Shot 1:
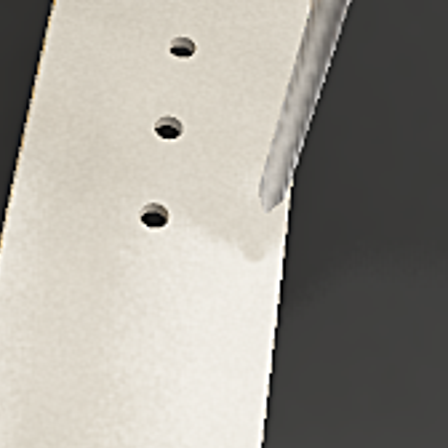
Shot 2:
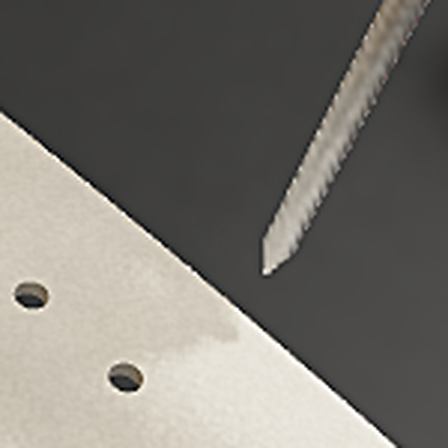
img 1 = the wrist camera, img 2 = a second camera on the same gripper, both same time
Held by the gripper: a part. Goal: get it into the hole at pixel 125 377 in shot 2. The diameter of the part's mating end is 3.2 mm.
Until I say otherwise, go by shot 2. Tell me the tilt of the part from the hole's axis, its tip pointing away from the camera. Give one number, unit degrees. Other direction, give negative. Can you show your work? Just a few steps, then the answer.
If it were straight, the part would be seen about 42° from end-on
It's seen about 40° from end-on
Its upper end leans 42 - 40 = 2° towards the camera, so its tip points away from the camera
Final answer: +2

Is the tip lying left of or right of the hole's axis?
Right

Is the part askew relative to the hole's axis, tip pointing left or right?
Left

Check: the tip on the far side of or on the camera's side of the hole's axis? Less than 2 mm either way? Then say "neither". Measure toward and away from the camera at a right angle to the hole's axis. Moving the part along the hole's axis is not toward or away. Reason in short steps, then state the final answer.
Shot 2: tip at (265, 272), hole at (125, 377)
Shot 1: tip at (266, 211), hole at (154, 215)
Let g be the gap along the axis, d the offset away from shot 2's camera, and s the offset to the right in shot 2
s ≈ 9.2 mm
In shot 2 it looks 14.5 mm out along the axis: 0.6 g + 0.8 d - 0.04 s = 14.5
In shot 1 it looks 12.5 mm across the axis (right is positive): 0.89 d + 0.46 s = 12.5
Solving: g = 12.4 mm, d = 9.3 mm
Final answer: Far side
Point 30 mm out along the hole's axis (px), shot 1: (183, 74)
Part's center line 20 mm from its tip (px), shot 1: (293, 121)
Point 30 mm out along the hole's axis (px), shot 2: (194, 183)
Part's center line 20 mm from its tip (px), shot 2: (330, 146)
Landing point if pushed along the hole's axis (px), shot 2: (234, 344)
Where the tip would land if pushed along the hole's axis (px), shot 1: (248, 262)

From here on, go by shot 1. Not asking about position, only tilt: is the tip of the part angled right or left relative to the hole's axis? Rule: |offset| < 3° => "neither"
neither
